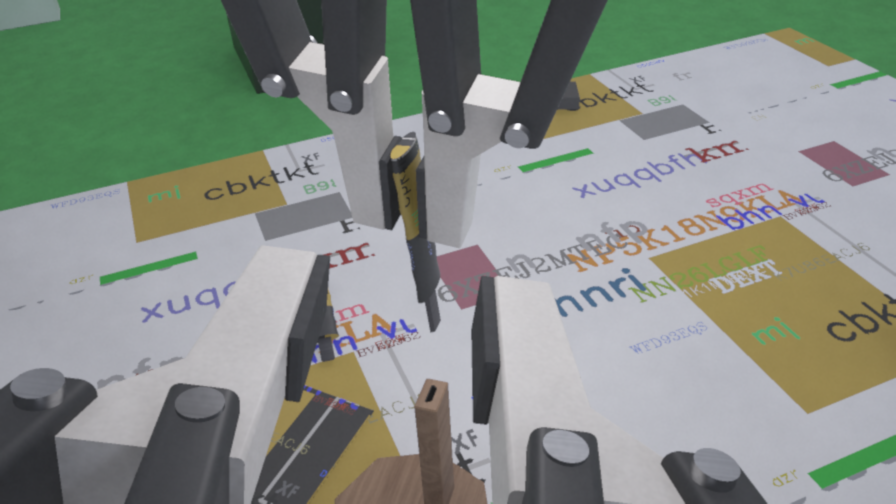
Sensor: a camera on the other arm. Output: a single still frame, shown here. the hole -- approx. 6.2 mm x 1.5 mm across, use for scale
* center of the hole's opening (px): (431, 393)
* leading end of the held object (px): (436, 325)
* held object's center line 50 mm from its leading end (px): (405, 157)
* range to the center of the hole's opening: 22.0 cm
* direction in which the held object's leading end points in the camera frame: [0.12, 0.79, 0.60]
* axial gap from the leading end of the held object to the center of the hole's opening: 28 mm
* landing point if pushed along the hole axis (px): (441, 397)
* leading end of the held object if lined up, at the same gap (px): (425, 322)
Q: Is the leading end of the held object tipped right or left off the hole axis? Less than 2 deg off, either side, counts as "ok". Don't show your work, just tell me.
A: right
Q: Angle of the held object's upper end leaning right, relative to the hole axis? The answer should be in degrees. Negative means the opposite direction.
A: -4.6
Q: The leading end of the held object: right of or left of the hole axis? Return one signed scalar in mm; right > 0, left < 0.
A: +3
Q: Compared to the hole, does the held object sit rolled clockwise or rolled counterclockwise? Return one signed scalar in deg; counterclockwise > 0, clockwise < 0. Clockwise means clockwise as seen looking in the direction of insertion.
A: -2.3
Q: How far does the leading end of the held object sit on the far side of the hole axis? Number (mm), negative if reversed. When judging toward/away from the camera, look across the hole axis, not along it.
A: -2
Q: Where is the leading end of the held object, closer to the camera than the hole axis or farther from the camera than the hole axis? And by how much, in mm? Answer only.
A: closer, 2 mm
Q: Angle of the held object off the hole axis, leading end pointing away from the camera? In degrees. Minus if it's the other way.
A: -1.7
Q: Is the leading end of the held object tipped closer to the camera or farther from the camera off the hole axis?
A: closer
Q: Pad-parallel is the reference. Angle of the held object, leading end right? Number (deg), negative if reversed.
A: +9.7
